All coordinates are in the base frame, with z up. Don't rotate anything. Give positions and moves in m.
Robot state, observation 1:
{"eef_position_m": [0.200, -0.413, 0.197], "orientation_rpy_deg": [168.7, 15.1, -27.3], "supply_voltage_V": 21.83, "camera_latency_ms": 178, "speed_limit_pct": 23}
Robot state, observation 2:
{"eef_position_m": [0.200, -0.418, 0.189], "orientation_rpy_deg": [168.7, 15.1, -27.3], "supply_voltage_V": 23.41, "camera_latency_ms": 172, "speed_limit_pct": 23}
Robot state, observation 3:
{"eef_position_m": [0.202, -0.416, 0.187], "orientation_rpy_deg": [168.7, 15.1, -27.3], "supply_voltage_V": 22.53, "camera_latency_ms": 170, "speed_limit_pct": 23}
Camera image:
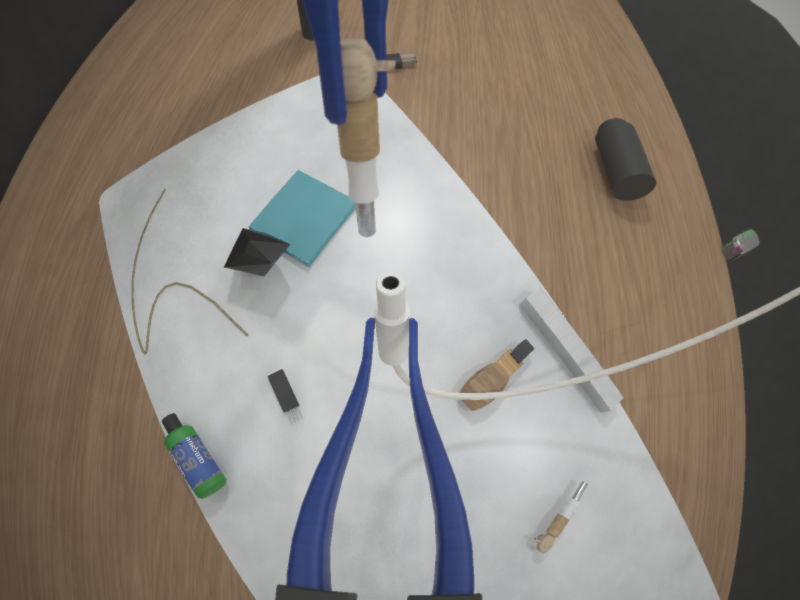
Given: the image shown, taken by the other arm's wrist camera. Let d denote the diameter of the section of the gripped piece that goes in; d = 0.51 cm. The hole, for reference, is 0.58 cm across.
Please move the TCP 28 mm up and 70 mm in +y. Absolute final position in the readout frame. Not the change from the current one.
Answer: [0.202, -0.346, 0.215]
